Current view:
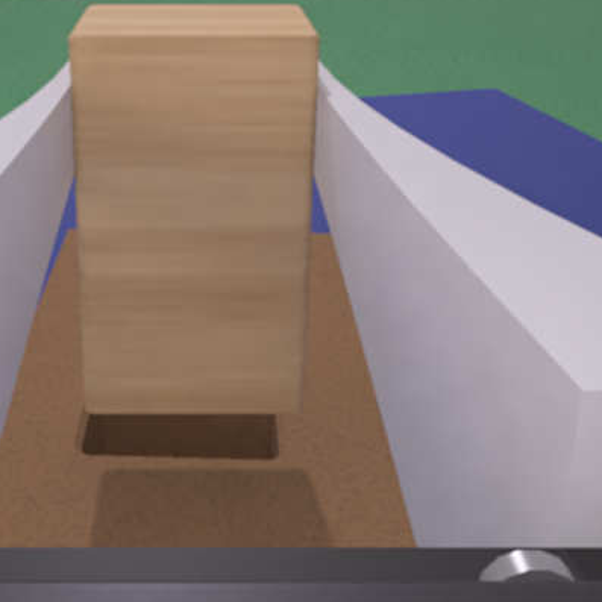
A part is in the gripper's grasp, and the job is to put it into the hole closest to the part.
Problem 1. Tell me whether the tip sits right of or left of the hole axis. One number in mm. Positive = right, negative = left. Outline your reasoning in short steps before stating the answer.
Tip at (194, 369), hole at (182, 407)
Gap along the axis ≈ 20.2 mm
Pushed straight in, it lands at (194, 451)
Its miss has a component of 11.4 px right
Scale that way ≈ 4.51 px/mm
Offset = 11.4 / 4.51 = 2.5 mm
Answer: 2.5
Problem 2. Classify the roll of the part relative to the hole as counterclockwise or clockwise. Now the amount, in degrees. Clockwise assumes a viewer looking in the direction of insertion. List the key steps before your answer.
Across its tip, its midline runs from (95, 369) to (292, 369)
Matched to the hole, that would run from (95, 367) to (293, 372)
So it's rolled about 2° counterclockwise
Answer: counterclockwise, 2 degrees
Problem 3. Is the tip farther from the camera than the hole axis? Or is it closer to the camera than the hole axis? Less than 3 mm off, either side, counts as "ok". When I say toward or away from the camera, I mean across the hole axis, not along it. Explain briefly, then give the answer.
Tip at (194, 369), hole at (182, 407)
Gap along the axis ≈ 20.2 mm
Pushed straight in, it lands at (194, 451)
Its miss has a component of 44.1 px closer to the camera
Scale that way ≈ 3.01 px/mm
Offset = 44.1 / 3.01 = 14.7 mm
Answer: closer
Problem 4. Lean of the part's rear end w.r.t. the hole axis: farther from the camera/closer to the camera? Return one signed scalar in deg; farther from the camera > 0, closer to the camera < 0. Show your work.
If it were straight, the part would be seen about 55° from end-on
It's seen about 55° from end-on
Its rear end leans 55 - 55 = 0°
Answer: 0
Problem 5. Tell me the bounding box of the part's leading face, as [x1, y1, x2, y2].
[87, 332, 301, 413]
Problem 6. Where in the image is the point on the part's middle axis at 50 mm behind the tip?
(194, 142)
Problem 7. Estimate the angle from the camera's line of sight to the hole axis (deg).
53 degrees
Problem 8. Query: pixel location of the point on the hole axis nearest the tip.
(182, 330)
